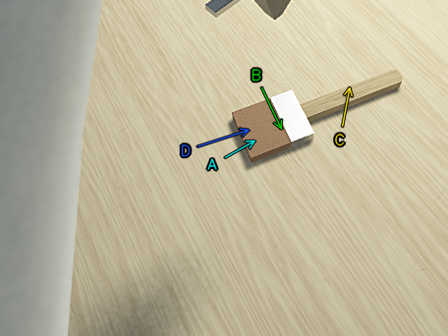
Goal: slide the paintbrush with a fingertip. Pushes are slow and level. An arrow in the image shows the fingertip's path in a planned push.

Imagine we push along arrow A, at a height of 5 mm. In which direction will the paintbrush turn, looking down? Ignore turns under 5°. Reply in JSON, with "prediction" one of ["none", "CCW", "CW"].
{"prediction": "none"}
